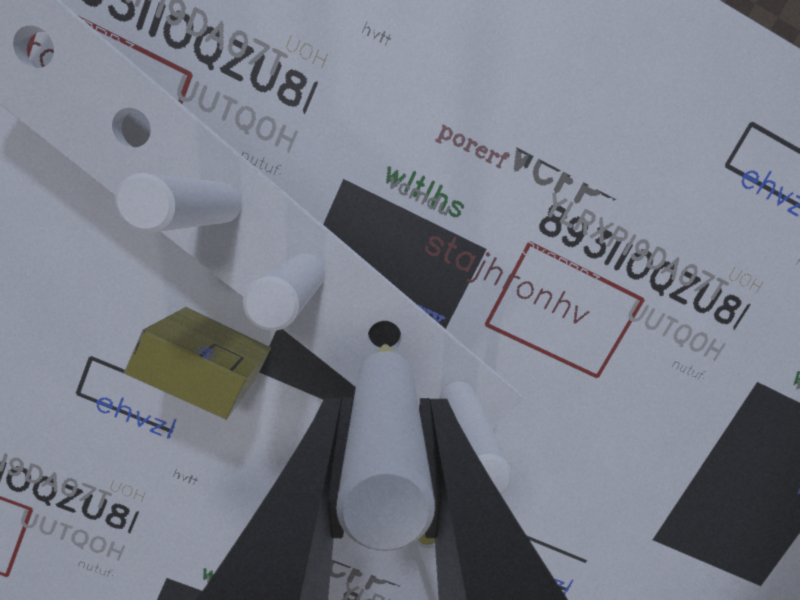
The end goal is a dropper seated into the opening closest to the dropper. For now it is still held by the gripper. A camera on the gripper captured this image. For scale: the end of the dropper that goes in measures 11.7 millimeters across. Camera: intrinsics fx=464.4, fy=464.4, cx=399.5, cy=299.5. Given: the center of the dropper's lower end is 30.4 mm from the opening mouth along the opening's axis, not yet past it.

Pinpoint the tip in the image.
(385, 348)
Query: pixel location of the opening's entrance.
(384, 336)
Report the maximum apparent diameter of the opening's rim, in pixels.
34 px
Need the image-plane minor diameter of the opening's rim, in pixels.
32 px
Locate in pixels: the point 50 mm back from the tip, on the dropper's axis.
(385, 426)
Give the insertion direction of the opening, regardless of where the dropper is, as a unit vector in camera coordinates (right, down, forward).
[-0.03, -0.21, 0.98]
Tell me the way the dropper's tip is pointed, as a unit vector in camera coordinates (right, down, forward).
[-0.03, -0.19, 0.98]
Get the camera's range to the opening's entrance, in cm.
16.7 cm
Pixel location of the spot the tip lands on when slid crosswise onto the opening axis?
(384, 366)
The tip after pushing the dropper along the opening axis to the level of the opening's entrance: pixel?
(385, 321)
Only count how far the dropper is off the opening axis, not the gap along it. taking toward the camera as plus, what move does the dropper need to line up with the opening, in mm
-5.6 mm
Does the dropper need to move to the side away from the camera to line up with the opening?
Yes
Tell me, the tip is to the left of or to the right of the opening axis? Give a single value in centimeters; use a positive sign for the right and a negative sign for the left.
0.03
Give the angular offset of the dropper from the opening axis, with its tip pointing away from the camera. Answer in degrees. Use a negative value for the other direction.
1.1
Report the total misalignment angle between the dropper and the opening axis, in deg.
1.1 deg
